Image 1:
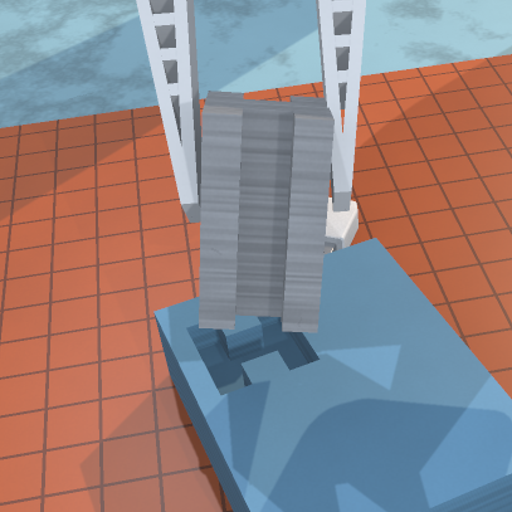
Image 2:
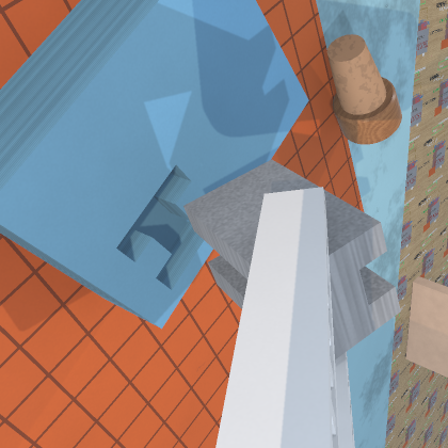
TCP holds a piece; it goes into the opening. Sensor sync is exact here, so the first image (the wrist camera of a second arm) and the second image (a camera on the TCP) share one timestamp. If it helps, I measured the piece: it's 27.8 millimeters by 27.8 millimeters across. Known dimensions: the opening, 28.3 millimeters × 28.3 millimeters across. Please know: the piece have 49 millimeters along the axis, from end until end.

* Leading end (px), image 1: (258, 307)
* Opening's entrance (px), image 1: (251, 343)
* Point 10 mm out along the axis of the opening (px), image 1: (247, 316)
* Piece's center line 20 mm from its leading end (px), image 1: (261, 230)
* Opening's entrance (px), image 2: (173, 229)
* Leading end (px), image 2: (244, 222)
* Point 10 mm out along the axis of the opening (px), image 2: (198, 239)
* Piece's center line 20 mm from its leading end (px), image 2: (279, 250)
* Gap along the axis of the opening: 21.1 mm
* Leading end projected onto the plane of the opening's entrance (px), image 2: (190, 202)
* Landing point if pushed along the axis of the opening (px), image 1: (265, 365)

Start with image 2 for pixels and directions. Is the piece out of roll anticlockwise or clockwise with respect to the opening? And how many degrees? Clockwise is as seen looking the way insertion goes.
21 deg clockwise

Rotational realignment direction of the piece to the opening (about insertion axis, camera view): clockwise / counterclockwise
counterclockwise

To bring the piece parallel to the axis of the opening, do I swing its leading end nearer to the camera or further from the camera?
Nearer

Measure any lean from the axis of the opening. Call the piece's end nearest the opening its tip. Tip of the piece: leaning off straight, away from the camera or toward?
Away

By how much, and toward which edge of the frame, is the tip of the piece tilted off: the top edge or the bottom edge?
11° toward the top edge

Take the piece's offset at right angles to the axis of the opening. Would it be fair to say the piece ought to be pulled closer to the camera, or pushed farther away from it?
pulled

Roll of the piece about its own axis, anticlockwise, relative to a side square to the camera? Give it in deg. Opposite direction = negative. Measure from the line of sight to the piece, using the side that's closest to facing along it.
-26

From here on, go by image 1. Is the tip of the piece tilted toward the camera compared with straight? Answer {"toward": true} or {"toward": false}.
{"toward": true}

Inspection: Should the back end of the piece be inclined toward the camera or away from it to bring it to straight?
The back end should be inclined 19° toward the camera.
